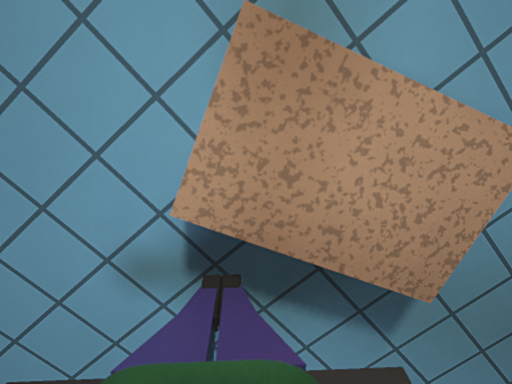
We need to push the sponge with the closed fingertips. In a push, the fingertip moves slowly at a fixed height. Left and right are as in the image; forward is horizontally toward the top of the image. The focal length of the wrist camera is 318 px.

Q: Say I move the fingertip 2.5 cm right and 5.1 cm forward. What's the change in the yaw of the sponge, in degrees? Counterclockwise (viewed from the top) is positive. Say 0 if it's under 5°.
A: -14
